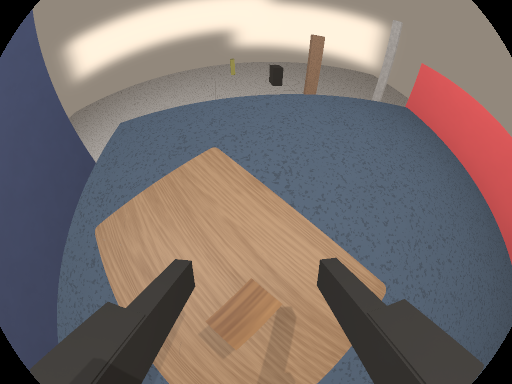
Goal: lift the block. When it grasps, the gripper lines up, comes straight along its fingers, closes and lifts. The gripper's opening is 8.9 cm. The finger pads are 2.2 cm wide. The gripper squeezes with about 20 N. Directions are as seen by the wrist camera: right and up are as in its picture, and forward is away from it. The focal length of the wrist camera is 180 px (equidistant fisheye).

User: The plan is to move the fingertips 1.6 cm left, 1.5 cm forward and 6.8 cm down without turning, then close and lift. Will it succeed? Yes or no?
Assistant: No

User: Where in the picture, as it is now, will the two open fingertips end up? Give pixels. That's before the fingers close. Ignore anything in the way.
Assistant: (192, 325) and (287, 328)

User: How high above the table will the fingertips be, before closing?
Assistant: 1.4 cm
